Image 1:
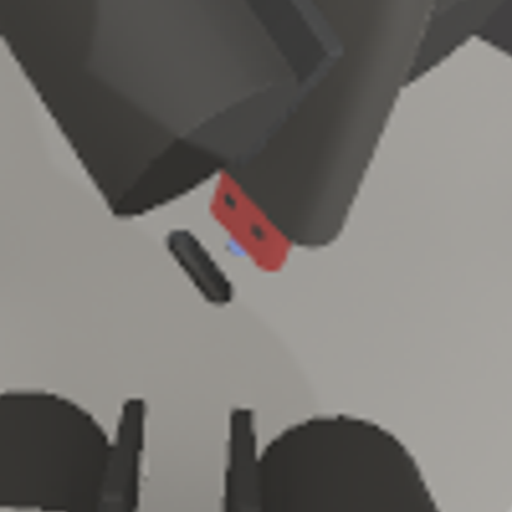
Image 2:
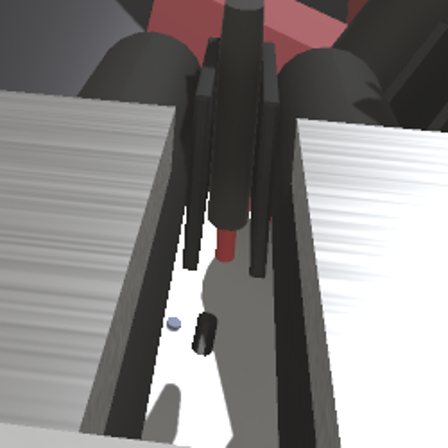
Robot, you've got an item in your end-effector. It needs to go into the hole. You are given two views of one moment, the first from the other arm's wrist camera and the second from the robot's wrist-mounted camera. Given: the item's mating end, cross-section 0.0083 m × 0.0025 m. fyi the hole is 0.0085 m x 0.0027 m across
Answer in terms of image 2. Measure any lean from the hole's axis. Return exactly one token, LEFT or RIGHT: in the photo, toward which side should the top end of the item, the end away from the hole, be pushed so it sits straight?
RIGHT
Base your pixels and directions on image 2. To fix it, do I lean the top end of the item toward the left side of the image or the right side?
Right side
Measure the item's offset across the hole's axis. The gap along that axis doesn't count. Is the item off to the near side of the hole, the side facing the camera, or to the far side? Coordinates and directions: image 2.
far
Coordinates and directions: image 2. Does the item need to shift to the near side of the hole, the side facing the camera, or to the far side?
near
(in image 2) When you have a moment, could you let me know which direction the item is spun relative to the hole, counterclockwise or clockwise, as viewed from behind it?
Counterclockwise
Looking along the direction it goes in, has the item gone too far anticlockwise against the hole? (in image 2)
Yes
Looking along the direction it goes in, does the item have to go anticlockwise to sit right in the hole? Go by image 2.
No
